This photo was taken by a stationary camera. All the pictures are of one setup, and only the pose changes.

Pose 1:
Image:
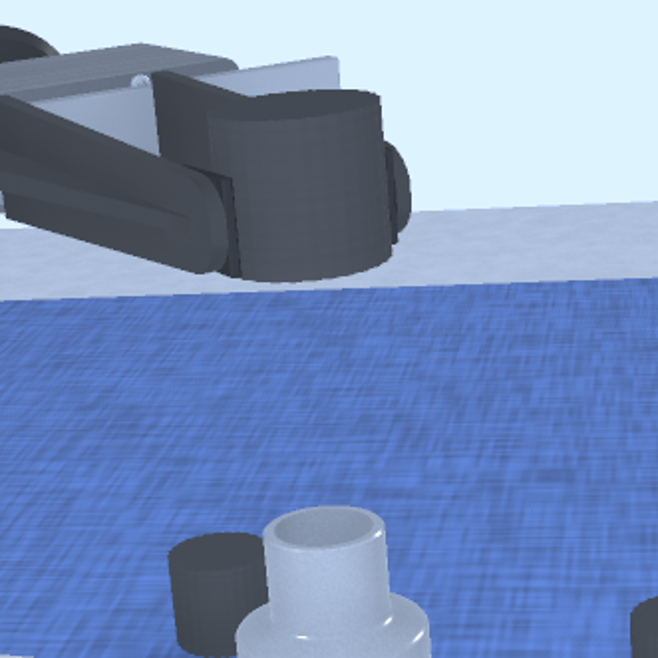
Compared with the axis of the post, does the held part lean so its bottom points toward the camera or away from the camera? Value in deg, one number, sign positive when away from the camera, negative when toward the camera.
0

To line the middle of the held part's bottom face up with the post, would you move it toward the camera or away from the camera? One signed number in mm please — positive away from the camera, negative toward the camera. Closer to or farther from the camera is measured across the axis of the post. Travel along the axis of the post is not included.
+6.3

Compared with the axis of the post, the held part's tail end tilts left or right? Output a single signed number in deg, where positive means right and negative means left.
-1
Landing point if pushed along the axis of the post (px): (331, 538)

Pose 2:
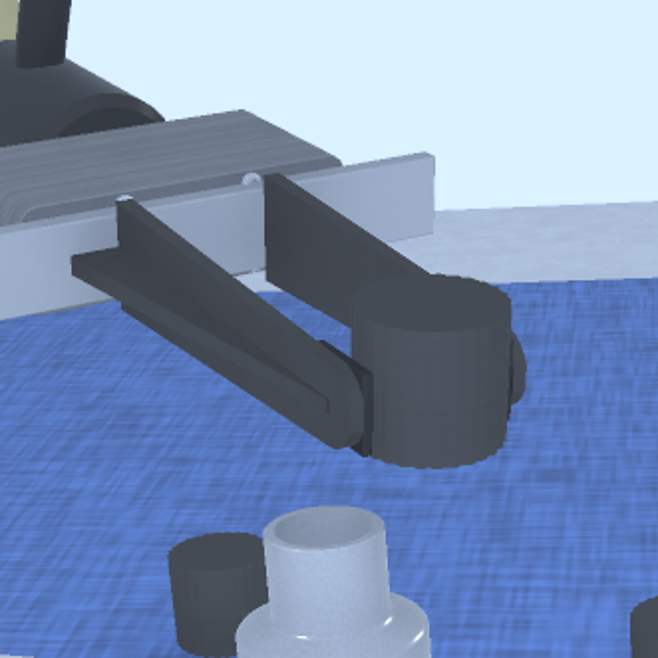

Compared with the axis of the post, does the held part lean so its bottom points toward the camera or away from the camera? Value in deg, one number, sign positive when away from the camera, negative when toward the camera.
+7

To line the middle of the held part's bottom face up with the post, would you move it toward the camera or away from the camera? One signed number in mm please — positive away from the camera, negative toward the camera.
-13.3

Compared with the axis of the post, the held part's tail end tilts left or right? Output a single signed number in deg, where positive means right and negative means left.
+4
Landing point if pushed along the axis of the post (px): (432, 495)

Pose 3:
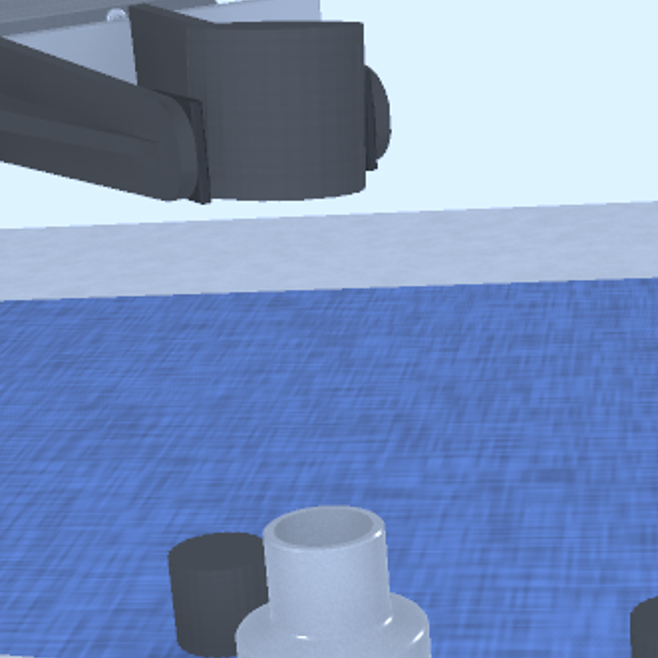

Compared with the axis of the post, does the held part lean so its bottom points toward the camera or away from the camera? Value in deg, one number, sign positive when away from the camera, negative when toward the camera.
-4

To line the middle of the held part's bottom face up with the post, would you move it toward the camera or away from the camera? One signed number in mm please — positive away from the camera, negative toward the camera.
+11.0

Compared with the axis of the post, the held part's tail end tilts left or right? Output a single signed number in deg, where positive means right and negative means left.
+4
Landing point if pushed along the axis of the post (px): (309, 549)

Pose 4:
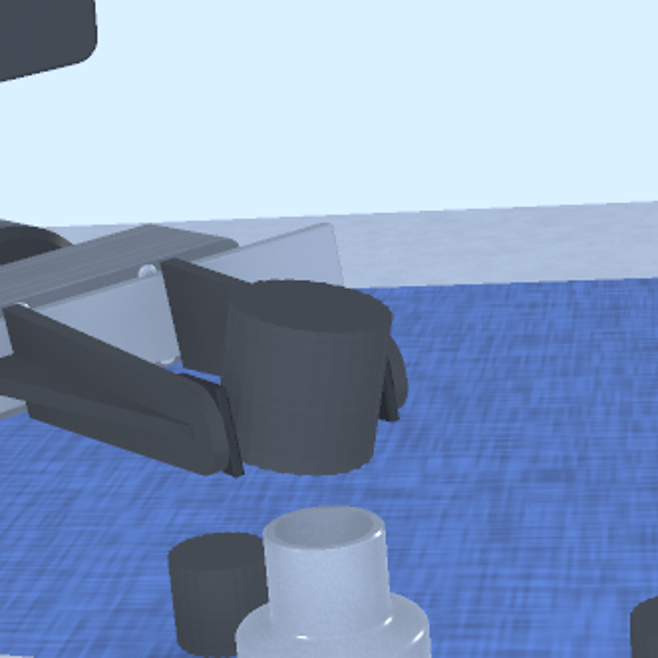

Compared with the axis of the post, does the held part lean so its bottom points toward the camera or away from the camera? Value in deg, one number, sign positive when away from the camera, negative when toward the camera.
+4

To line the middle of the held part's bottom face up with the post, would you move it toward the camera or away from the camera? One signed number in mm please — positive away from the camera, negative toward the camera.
-3.5

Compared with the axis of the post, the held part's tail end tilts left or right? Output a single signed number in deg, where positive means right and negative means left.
+11
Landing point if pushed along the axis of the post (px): (301, 522)

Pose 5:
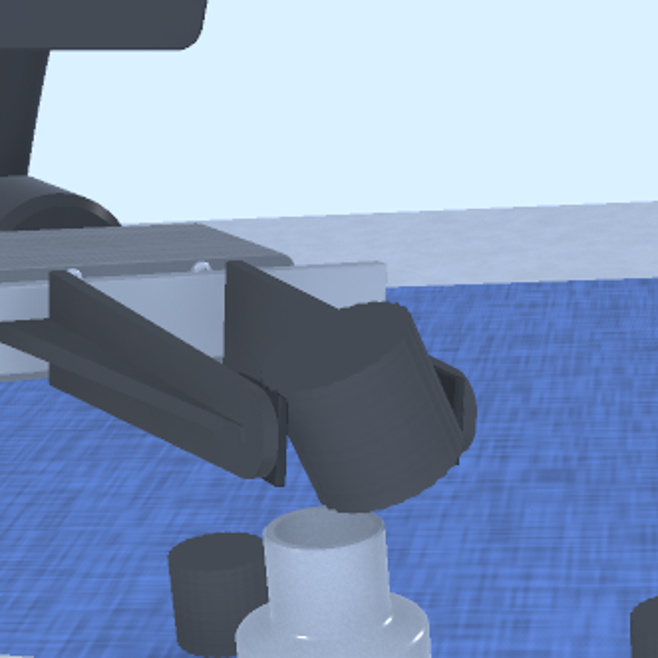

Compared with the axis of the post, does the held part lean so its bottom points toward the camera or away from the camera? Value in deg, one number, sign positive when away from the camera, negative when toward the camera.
+10

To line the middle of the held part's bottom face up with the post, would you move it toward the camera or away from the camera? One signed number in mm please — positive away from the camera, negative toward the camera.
-4.7

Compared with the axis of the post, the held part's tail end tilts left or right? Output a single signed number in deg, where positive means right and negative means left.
-18
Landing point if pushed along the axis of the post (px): (393, 513)

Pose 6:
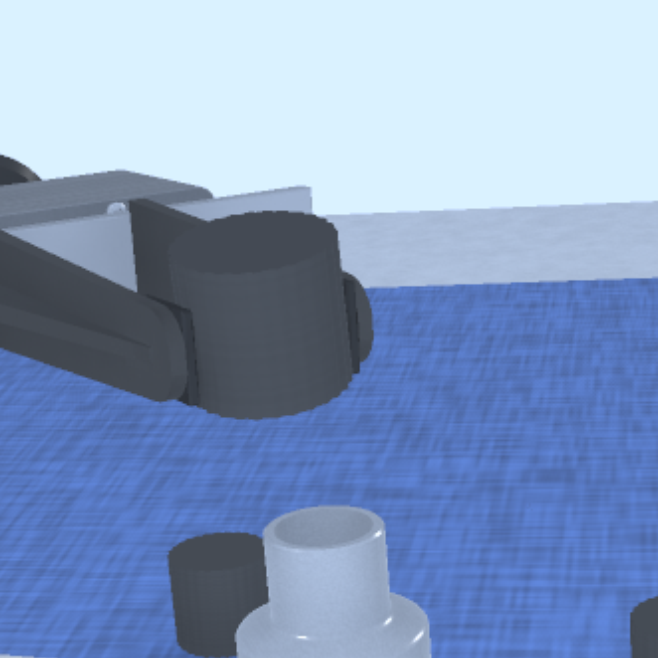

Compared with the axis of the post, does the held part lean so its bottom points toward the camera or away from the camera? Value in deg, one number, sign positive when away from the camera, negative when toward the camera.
+8

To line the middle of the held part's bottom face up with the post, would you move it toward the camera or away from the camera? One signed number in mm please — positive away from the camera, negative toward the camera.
+4.1

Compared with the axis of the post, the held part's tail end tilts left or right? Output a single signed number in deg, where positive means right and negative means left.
-2
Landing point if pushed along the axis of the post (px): (285, 538)

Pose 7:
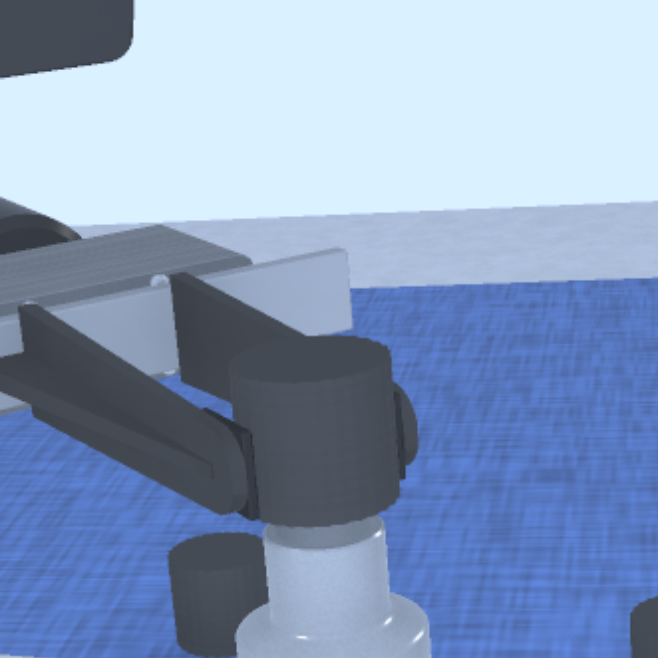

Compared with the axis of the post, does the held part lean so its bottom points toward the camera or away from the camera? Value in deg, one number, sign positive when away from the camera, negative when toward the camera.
0

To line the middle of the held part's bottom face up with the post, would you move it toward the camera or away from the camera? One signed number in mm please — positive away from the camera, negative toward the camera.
0.0

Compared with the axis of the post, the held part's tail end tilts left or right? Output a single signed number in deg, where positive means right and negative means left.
0
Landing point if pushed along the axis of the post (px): (323, 527)

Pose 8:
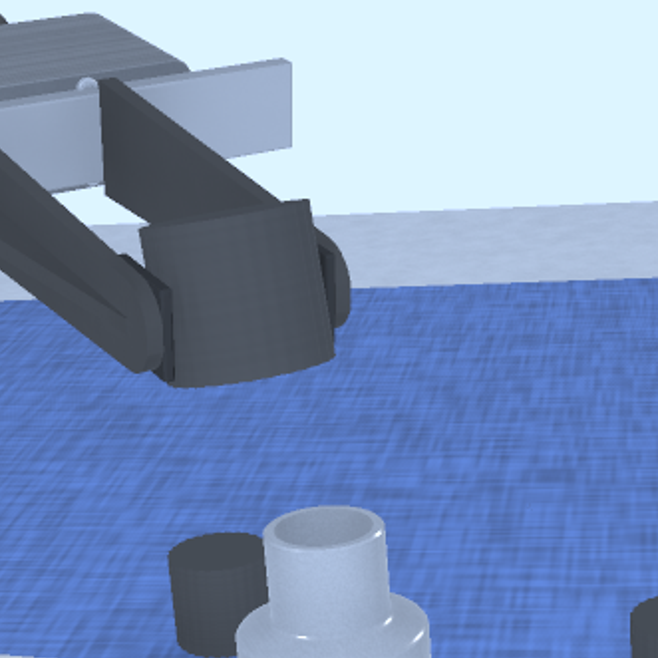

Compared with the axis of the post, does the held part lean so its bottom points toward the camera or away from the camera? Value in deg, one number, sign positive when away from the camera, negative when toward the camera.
-9

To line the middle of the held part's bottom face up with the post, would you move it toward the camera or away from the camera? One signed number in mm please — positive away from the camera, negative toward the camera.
+15.8

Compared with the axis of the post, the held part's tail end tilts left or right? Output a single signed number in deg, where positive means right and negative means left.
-5
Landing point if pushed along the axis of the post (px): (269, 562)
